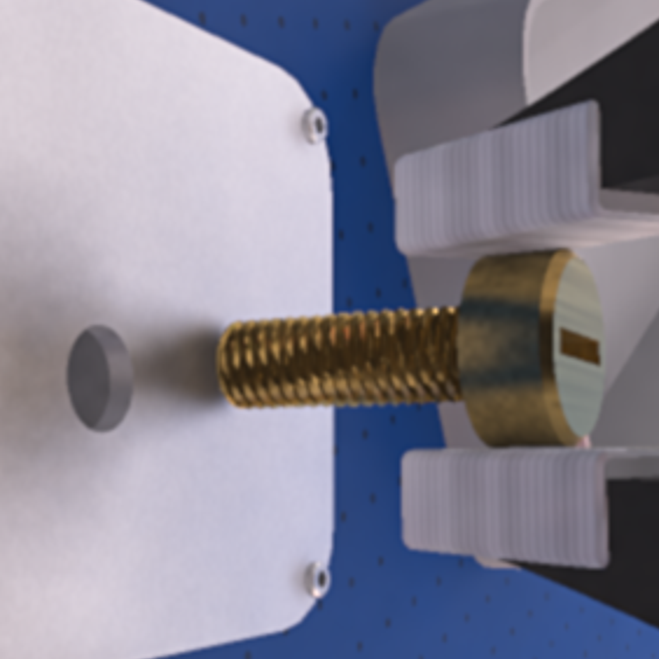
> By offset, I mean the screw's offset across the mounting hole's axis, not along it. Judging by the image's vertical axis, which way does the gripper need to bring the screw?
Down
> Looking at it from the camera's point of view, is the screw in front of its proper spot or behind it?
behind
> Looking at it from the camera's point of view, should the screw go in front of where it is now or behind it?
front
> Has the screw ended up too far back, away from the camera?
Yes
